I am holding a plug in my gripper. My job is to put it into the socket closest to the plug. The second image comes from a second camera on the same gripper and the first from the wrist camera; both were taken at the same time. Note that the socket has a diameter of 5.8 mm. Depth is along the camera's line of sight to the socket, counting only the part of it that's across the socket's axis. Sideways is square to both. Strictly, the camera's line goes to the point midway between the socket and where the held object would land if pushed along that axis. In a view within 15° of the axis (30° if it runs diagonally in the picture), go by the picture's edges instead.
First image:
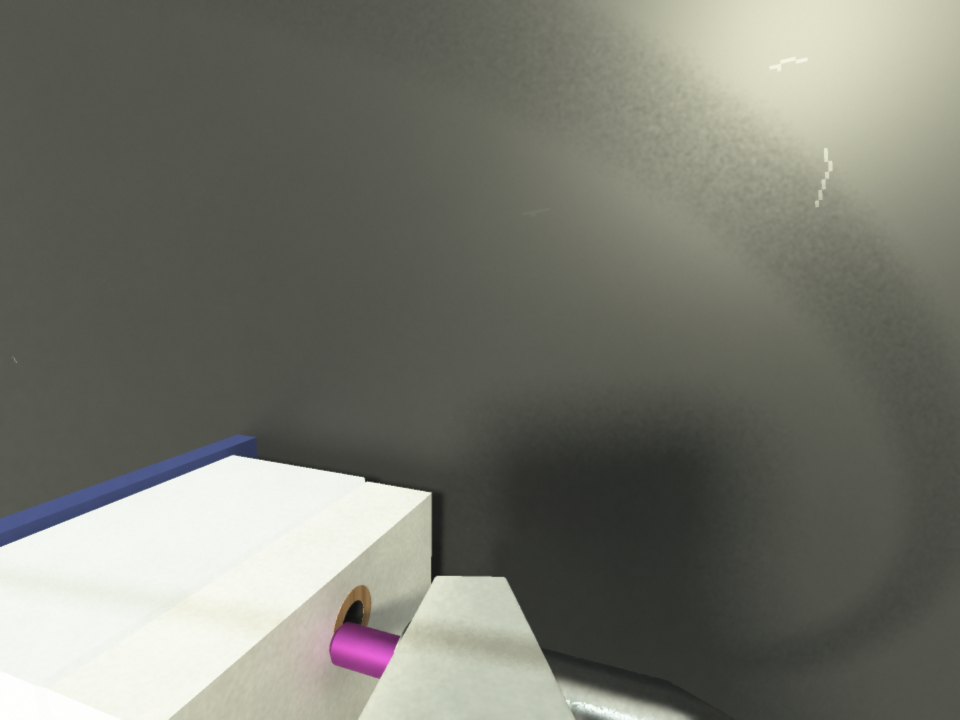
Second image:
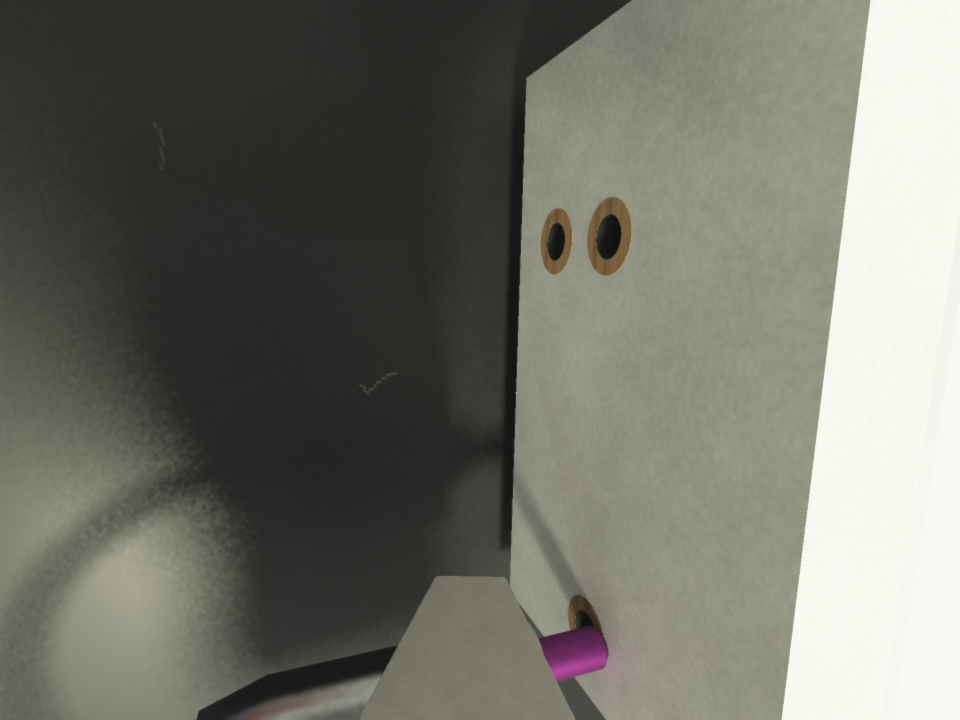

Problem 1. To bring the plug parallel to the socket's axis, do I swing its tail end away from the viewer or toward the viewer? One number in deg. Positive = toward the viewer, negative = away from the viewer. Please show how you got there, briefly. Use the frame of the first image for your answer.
Tip at (337, 641)
30 mm back along its center line: (549, 703)
If it were straight, that would be at (549, 703)
The difference has a component of 0.0 px toward the viewer
At about 1.23 px/mm, that's 0.0 / 1.23 = 0.0 mm
Its tail end leans asin(0.0 / 30) = 0° that way
Answer: 0
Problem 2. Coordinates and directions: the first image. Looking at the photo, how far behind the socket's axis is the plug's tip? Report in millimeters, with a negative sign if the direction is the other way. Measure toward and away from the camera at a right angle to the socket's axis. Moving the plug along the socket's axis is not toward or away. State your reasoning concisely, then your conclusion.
The first image: tip at (337, 641), socket at (352, 621)
The second image: tip at (600, 645), socket at (585, 631)
Let g be the gap along the axis, d the offset away from the first image's camera, and s the offset downward in the first image
s ≈ 3.0 mm
In the first image it looks -1.2 mm out along the axis: 0.89 g + 0.46 d - 0.01 s = -1.2
In the second image it looks 2.2 mm across the axis (down is positive): -0.98 d - 0.17 s = 2.2
Solving: g = 0.1 mm, d = -2.8 mm
Answer: -2.8
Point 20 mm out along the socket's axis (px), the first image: (481, 656)
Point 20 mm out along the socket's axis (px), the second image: (456, 662)
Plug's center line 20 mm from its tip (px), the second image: (465, 680)
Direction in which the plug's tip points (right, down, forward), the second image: [0.93, -0.04, 0.35]
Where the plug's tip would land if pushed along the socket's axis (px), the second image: (601, 645)
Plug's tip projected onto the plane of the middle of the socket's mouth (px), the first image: (336, 641)
